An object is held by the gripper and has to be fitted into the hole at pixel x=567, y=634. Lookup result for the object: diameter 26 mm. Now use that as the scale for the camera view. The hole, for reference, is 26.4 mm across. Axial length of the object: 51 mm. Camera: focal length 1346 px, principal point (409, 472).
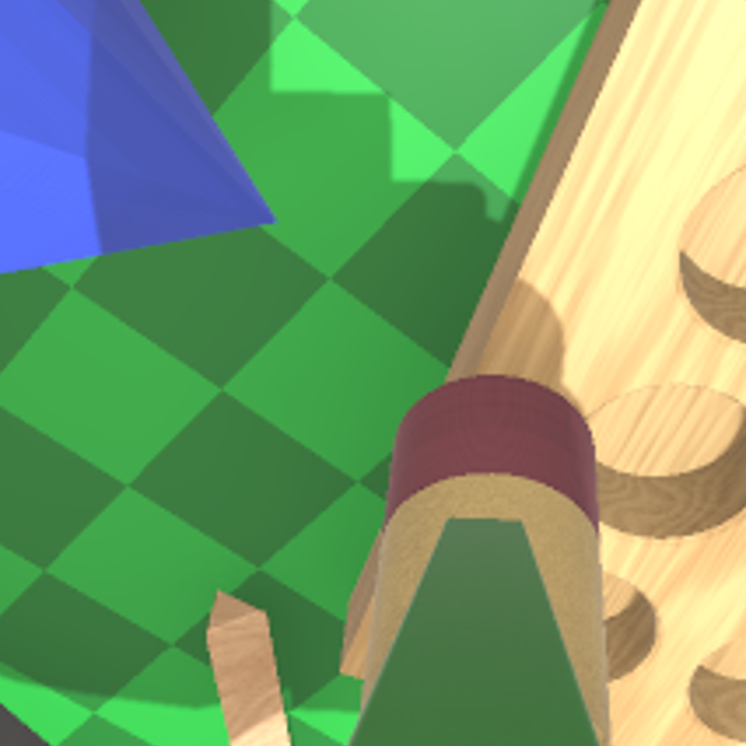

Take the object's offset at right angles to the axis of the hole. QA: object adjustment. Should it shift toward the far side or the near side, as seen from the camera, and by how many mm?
Far side, 37.4 mm
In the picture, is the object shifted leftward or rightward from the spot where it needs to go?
It's shifted leftward.
